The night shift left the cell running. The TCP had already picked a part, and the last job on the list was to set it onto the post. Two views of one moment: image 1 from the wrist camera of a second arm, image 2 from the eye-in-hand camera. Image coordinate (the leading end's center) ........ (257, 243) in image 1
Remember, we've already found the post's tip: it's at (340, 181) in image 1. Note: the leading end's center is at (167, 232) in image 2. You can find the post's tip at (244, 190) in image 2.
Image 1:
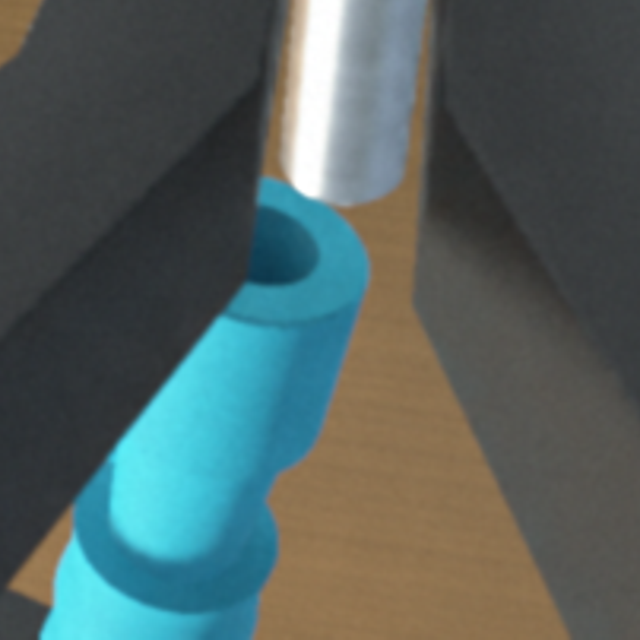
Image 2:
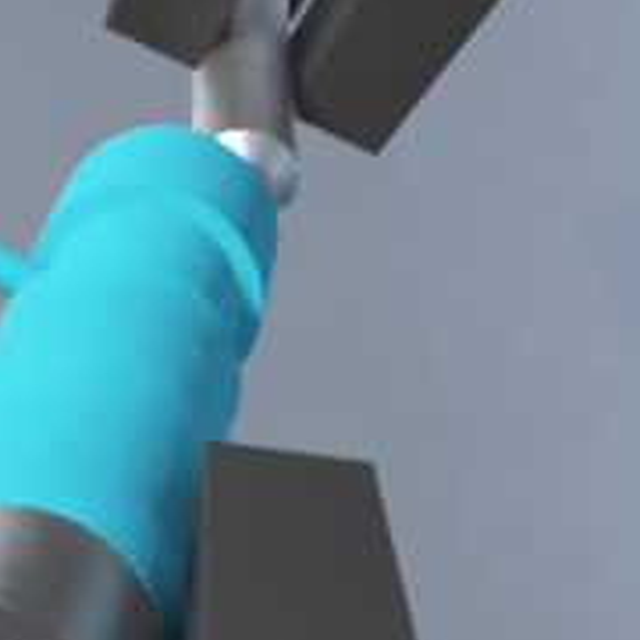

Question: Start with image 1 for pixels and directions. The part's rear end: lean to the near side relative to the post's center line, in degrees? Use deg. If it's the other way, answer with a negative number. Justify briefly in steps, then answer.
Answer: Leading end at (257, 243)
30 mm back along its center line: (154, 606)
If it were straight, that would be at (228, 589)
The difference has a component of 28.2 px to the near side
At about 13.04 px/mm, that's 28.2 / 13.04 = 2.2 mm
Its rear end leans asin(2.2 / 30) = 4° that way, so its leading end points to the far side
Final answer: 4
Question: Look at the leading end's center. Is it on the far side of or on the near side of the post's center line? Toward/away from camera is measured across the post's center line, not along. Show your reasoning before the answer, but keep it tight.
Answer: Image 1: leading end at (257, 243), post at (340, 181)
Image 2: leading end at (167, 232), post at (244, 190)
Let g be the gap along the axis, d the offset away from image 1's camera, and s the offset to the right in image 1
s ≈ -4.4 mm
In image 1 it looks 4.0 mm out along the axis: 0.77 g - 0.64 d - 0.02 s = 4.0
In image 2 it looks 2.4 mm out along the axis: 0.44 g + 0.77 d + 0.46 s = 2.4
Solving: g = 6.7 mm, d = 1.9 mm
Final answer: Far side
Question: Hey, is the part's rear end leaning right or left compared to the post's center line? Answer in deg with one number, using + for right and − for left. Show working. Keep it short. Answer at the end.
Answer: Leading end at (257, 243)
30 mm back along its center line: (154, 606)
If it were straight, that would be at (228, 589)
The difference has a component of 70.4 px left
At about 15.32 px/mm, that's 70.4 / 15.32 = 4.6 mm
Its rear end leans asin(4.6 / 30) = 9° that way, so its leading end points right
Final answer: -9
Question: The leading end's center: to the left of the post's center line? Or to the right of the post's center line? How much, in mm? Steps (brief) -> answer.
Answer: Leading end at (257, 243), post at (340, 181)
Gap along the axis ≈ 6.7 mm
Pushed straight on, it lands at (265, 152)
Its miss has a component of 78.1 px left
Scale that way ≈ 17.86 px/mm
Offset = 78.1 / 17.86 = 4.4 mm
Final answer: Left, 4.4 mm
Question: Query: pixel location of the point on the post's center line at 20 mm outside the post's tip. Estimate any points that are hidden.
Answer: (312, 437)
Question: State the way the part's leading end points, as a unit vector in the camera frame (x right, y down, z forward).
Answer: [0.24, -0.88, -0.42]
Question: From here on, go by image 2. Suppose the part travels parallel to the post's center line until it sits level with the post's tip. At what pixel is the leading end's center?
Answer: (170, 184)
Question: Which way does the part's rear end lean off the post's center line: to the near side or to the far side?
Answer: Near side
